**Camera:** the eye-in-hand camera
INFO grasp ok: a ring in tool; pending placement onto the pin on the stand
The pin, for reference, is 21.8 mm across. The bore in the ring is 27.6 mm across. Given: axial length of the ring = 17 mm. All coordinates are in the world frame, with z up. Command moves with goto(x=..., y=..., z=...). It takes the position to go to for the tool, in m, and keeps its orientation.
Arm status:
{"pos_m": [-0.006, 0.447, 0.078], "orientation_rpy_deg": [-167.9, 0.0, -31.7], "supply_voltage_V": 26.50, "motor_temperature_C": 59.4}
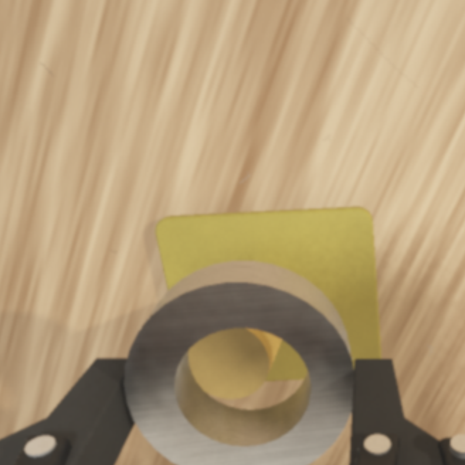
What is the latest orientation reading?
[-167.9, 0.0, -31.7]

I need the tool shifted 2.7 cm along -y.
goto(x=-0.006, y=0.420, z=0.078)

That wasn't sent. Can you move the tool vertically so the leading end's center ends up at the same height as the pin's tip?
goto(x=-0.006, y=0.447, z=0.065)
